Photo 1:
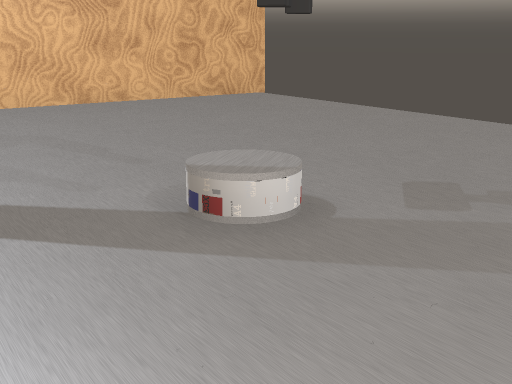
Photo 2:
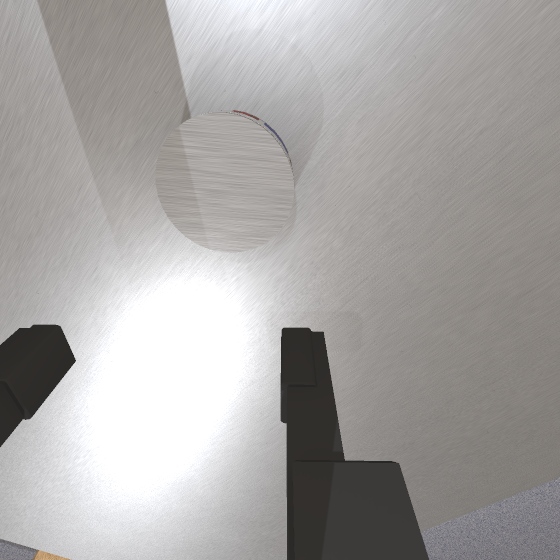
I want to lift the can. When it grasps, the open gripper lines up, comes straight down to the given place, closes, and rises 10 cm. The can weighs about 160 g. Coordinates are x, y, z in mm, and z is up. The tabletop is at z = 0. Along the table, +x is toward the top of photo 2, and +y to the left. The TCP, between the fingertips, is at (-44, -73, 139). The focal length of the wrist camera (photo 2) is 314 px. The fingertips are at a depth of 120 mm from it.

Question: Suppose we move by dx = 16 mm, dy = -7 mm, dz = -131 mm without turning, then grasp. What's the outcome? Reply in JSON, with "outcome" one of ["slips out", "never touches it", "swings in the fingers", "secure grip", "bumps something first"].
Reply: {"outcome": "bumps something first"}

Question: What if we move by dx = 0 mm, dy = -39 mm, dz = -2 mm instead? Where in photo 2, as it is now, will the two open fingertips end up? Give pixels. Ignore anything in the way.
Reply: (174, 340) and (383, 342)

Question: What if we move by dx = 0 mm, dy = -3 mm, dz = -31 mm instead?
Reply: (116, 298) and (289, 300)
